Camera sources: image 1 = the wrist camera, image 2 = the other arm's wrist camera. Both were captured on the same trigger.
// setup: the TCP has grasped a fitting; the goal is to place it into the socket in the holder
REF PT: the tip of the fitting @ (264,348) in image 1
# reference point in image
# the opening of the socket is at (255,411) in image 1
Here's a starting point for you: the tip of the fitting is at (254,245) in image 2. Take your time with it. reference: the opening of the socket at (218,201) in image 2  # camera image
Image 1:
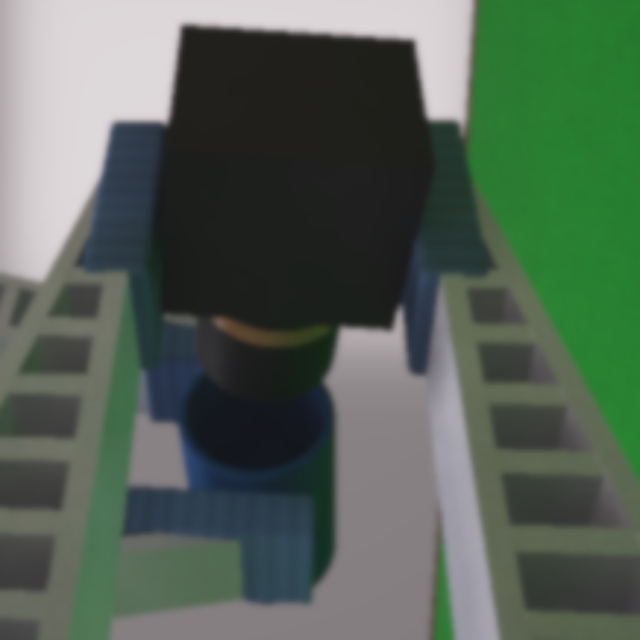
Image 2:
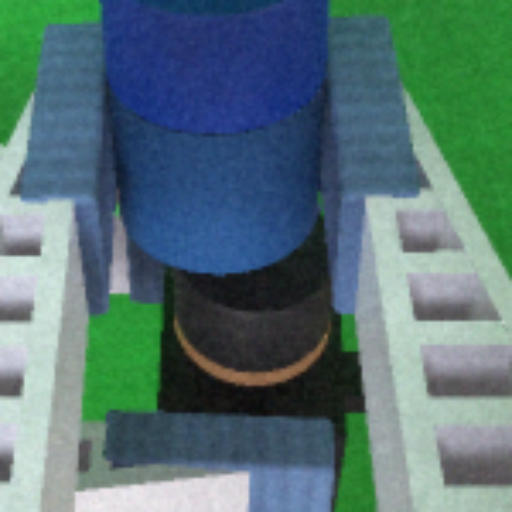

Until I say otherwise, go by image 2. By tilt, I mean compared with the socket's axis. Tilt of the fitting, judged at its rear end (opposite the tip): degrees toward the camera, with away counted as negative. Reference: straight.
-8°
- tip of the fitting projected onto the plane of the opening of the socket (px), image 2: (255,192)
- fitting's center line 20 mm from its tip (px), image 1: (276,255)
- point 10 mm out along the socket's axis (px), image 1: (252,369)
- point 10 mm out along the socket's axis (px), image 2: (219,257)
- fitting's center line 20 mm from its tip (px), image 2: (251,330)
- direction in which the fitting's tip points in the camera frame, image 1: [-0.03, 0.73, 0.68]
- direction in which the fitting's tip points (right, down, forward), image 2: [-0.06, -0.68, -0.73]
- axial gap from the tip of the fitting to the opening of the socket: 9.4 mm
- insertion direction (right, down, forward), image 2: [-0.07, -0.77, -0.63]
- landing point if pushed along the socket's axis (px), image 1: (267,388)
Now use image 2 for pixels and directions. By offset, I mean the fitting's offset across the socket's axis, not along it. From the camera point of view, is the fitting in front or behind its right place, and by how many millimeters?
Behind, 1.6 mm
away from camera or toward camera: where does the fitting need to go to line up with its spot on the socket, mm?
toward camera, 1.6 mm
